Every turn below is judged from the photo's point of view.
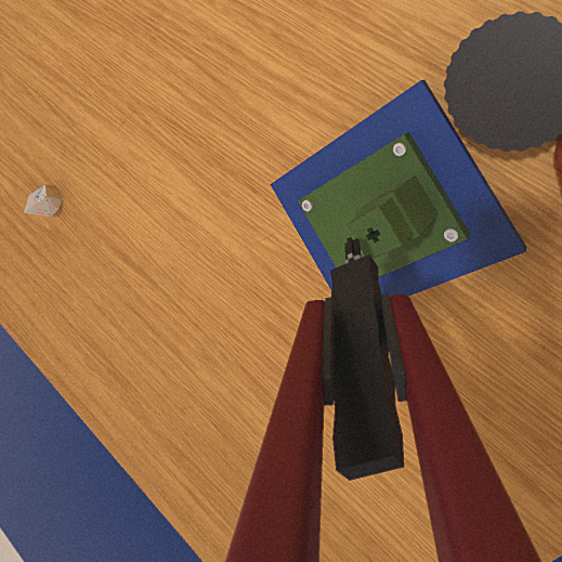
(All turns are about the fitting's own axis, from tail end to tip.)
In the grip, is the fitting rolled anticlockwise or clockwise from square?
Anticlockwise
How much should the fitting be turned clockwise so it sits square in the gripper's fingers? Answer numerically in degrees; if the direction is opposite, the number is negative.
24
